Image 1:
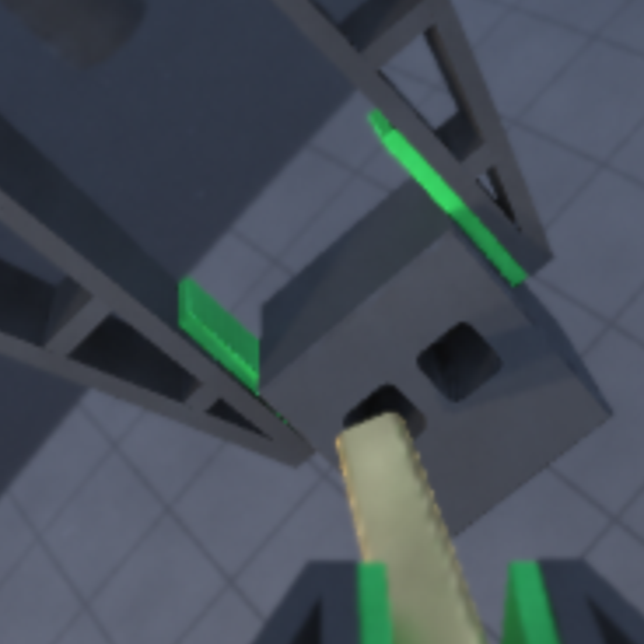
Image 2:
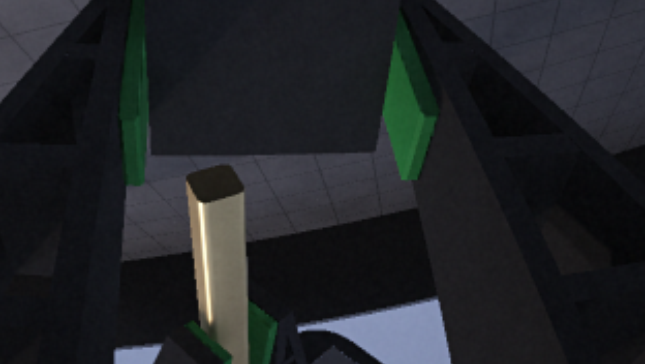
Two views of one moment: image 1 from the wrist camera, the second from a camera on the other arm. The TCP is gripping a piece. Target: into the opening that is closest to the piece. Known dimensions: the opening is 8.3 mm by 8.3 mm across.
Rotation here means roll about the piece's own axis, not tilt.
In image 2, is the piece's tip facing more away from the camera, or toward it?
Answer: toward
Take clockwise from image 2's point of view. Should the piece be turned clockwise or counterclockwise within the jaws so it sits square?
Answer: counterclockwise
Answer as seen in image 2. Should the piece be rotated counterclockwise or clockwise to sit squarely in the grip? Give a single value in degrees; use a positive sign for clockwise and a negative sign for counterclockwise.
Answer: -22
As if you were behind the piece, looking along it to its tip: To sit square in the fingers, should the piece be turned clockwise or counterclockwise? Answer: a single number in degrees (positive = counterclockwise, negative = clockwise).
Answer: -22
